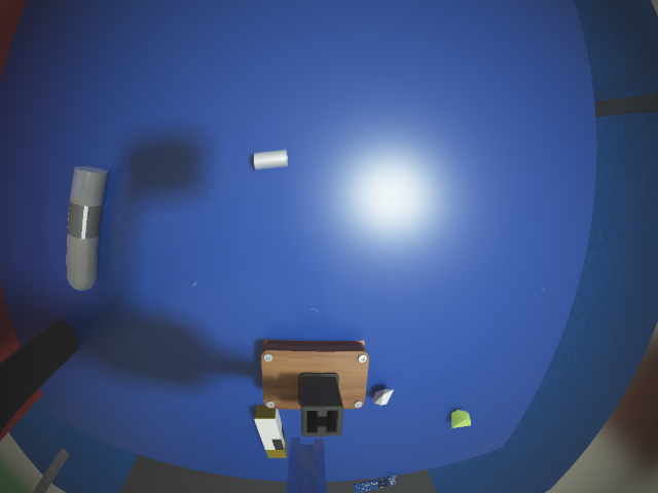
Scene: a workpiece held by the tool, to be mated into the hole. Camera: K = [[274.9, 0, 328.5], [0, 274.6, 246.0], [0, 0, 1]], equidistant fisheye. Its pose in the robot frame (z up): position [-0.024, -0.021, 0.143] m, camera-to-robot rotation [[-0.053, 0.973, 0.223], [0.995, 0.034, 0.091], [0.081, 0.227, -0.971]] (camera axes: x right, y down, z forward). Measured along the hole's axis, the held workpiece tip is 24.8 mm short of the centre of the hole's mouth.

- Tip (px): (307, 448)
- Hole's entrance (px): (322, 422)
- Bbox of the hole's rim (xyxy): [307, 410, 337, 432]
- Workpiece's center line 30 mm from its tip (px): (306, 488)
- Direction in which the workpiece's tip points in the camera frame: [-0.05, -0.05, 1.00]
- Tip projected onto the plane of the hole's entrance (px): (306, 422)
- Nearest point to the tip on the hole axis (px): (325, 448)
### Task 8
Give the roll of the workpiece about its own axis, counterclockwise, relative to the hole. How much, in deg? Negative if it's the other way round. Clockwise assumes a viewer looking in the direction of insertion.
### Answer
-1
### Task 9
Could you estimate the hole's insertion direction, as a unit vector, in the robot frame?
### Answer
[0.18, 0.00, -0.98]
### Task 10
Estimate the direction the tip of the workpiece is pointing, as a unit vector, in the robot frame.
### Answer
[0.18, 0.04, -0.98]
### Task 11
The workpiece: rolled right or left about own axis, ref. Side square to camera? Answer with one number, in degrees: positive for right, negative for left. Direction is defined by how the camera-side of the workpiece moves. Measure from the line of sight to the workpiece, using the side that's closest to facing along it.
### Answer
0
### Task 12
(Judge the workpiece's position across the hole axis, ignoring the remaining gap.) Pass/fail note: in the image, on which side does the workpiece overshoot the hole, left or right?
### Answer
Left
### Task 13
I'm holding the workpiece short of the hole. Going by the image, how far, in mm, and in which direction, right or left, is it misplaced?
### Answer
10 mm, left
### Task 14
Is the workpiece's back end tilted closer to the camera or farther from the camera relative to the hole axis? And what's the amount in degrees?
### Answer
0 degrees
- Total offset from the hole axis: 0.010 m
